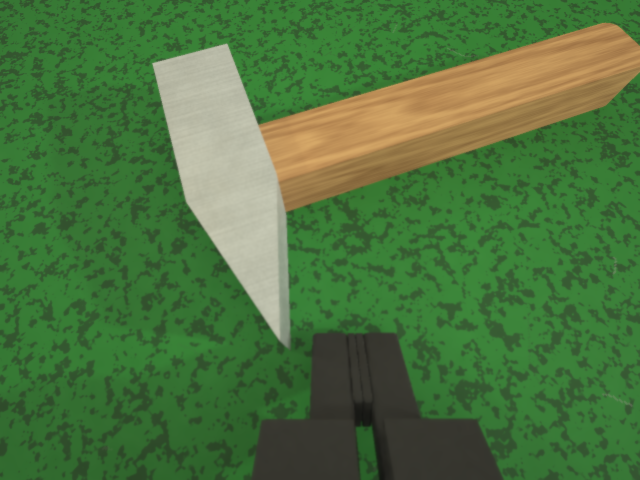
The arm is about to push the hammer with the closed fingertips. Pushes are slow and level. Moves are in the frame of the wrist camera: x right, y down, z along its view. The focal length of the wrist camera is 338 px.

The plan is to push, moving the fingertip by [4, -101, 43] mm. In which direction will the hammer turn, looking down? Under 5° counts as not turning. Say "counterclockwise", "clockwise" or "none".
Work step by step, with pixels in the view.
The push goes from [354, 344] to [352, 103].
In the view, it goes mostly up.
The center of mass is at [250, 163]. Projected to the push's height, it's at [255, 177].
The push's line passes right of the center of mass.
Pushing up, right of the center of mass, turns it counterclockwise.
Answer: counterclockwise

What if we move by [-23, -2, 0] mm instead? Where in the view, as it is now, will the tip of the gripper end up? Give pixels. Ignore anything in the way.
[288, 340]
